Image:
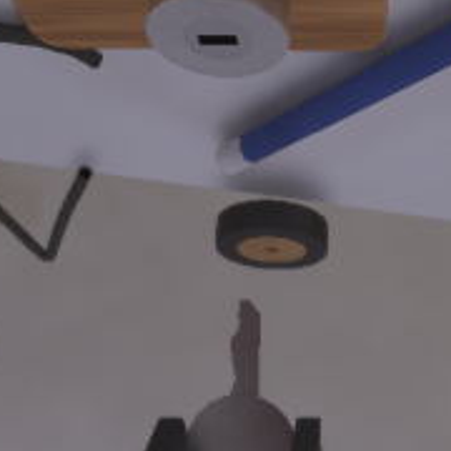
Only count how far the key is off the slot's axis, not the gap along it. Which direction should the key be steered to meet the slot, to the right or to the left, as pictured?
It should be steered to the left.
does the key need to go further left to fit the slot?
yes
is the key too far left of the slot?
no
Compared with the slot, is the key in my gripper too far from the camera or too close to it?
It's too far from the camera.
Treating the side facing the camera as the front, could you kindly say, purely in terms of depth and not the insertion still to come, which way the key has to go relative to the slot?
Toward the front
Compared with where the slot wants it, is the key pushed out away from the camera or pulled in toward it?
Pushed out
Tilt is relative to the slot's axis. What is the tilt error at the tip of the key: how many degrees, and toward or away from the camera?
13° toward the camera
